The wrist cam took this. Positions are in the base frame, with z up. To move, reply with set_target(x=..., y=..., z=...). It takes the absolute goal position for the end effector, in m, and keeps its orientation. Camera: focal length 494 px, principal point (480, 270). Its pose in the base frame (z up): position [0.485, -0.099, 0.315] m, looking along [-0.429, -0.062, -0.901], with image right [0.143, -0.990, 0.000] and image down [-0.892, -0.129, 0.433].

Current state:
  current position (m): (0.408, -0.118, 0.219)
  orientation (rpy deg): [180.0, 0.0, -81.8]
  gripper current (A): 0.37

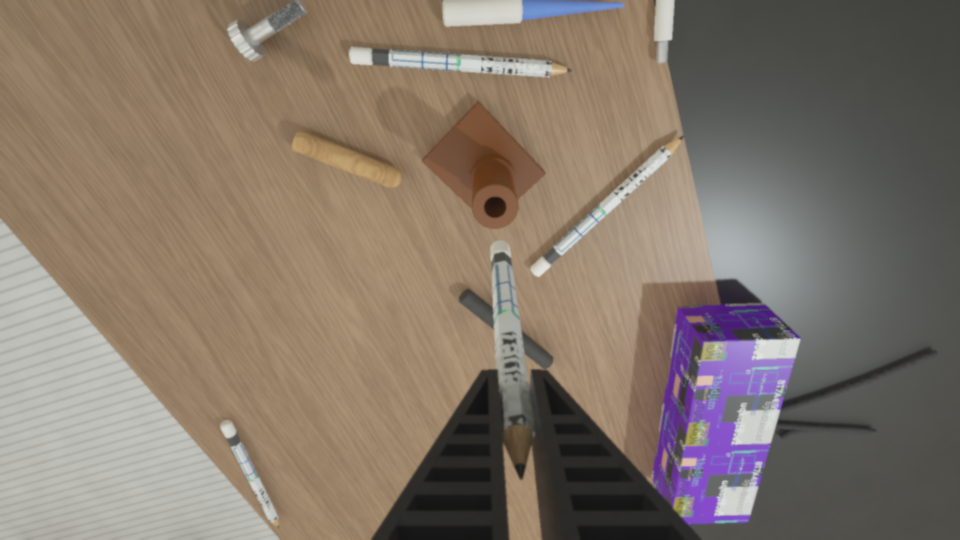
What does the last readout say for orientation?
[180.0, 0.0, -81.8]

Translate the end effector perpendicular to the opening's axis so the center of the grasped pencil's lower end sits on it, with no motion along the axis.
set_target(x=0.413, y=-0.116, z=0.219)
